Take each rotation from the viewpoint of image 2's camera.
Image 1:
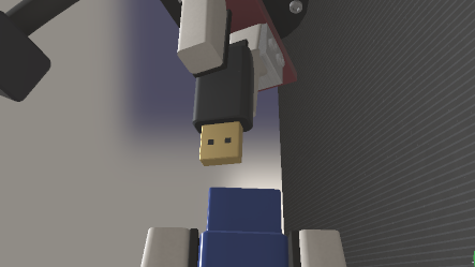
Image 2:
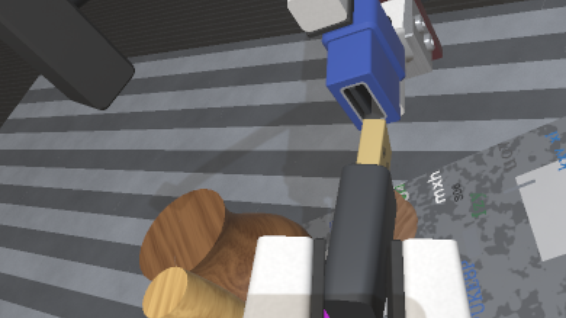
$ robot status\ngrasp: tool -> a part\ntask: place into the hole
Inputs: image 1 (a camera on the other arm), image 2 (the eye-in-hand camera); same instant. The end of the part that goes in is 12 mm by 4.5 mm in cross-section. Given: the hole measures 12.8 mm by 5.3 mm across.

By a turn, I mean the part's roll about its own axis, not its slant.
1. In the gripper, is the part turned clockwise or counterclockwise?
counterclockwise

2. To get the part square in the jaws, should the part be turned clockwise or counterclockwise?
clockwise

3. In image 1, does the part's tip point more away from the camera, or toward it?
toward
